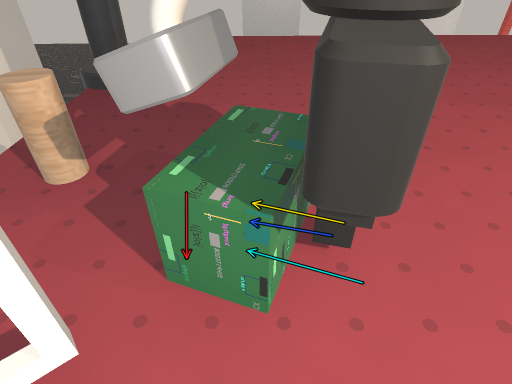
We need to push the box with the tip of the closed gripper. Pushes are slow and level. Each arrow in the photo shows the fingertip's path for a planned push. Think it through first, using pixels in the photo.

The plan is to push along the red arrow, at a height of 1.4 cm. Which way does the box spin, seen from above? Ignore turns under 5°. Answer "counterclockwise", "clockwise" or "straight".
Center of mass: (249, 194)
Path: (186, 192) to (186, 258)
Looking along the push, its line passes 3.8 cm right of the center of mass.
Pushing on the right turns it counterclockwise.
Answer: counterclockwise
